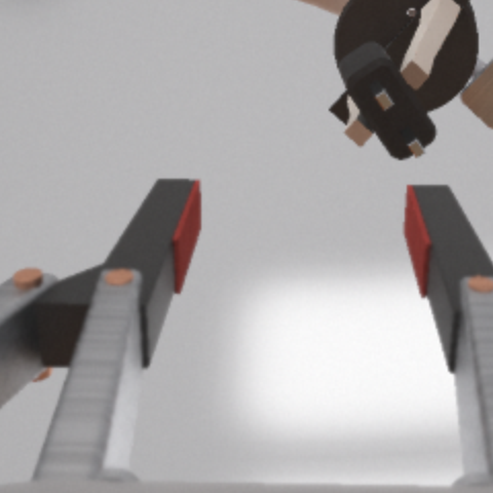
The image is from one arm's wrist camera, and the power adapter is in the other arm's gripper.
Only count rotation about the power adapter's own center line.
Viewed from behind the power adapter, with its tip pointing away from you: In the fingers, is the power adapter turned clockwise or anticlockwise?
anticlockwise
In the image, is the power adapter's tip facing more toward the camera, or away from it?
toward
